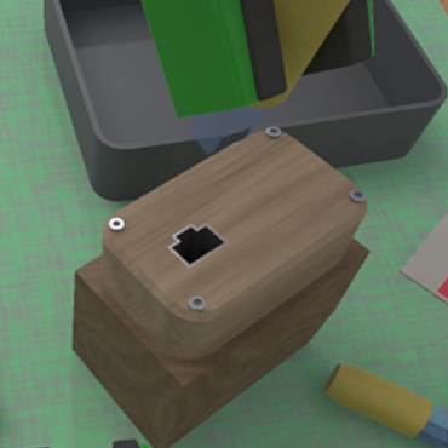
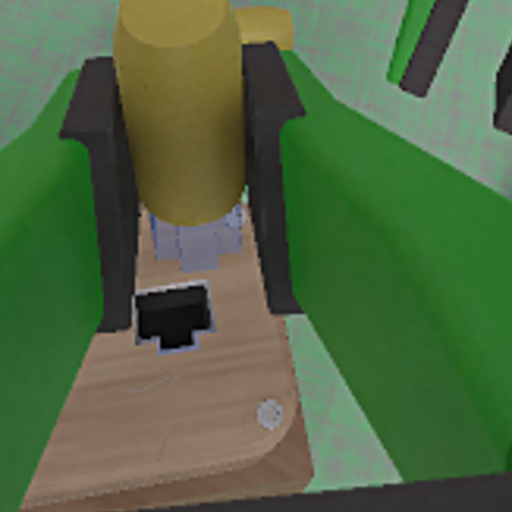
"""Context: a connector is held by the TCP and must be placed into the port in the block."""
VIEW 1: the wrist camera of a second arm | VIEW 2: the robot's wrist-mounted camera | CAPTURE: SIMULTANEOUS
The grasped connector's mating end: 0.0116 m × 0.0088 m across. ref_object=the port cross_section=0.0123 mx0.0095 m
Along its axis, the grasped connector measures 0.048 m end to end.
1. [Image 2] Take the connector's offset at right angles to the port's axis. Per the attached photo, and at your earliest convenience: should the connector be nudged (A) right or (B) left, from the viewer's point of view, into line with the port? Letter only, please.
B

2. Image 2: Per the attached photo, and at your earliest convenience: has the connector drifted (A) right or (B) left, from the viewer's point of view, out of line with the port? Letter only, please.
A

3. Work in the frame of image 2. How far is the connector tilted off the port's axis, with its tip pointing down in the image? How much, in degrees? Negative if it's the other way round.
13

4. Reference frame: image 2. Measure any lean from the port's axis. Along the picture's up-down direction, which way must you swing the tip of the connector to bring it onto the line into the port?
Upward

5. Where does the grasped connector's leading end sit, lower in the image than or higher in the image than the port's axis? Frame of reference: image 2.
higher

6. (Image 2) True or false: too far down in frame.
False

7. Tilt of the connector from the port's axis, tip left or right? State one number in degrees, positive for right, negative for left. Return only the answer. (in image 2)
5

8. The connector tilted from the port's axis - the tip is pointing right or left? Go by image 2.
right
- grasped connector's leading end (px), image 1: (220, 133)
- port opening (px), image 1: (198, 245)
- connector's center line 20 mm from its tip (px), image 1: (263, 55)
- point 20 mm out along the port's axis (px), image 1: (210, 188)
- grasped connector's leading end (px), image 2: (197, 234)
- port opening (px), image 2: (173, 311)
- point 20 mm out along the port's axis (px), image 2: (175, 283)
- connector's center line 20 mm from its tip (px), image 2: (188, 154)
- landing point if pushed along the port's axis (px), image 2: (189, 298)
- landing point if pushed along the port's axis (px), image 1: (193, 254)
